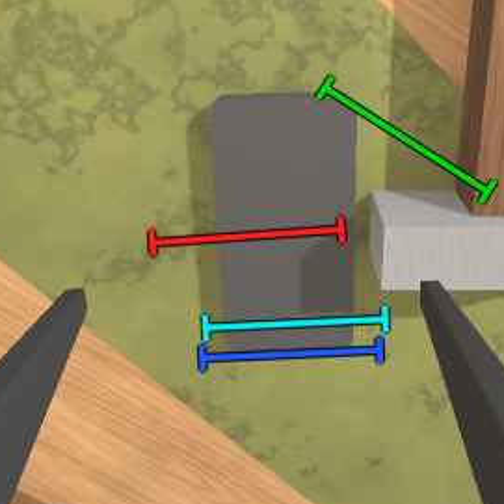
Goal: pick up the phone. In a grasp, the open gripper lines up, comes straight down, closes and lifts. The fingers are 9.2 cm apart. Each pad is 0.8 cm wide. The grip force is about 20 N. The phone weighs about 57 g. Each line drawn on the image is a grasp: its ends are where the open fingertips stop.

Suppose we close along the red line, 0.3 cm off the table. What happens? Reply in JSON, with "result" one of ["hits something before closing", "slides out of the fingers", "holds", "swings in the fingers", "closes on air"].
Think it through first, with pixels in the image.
Open fingertips: (152, 242) and (341, 229)
Way in: a finger hits the phone at (342, 240).
Answer: {"result": "hits something before closing"}
